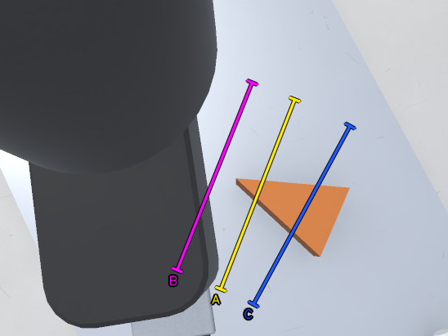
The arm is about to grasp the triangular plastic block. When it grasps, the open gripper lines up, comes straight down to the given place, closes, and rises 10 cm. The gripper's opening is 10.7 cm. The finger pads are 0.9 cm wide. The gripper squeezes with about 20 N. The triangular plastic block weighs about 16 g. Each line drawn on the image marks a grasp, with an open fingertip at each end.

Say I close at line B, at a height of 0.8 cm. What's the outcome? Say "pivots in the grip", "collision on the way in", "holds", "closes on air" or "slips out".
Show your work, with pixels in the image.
Open fingertips: (177, 270) and (252, 82)
Way in: clear.
Between the pads: nothing. They close 0.7 cm to the side of it.
Answer: closes on air
